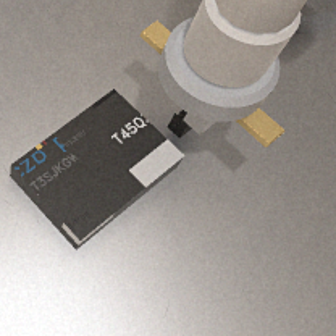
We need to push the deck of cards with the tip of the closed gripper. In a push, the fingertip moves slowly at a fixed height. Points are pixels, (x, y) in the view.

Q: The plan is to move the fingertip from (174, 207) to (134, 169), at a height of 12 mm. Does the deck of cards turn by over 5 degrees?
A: Yes.
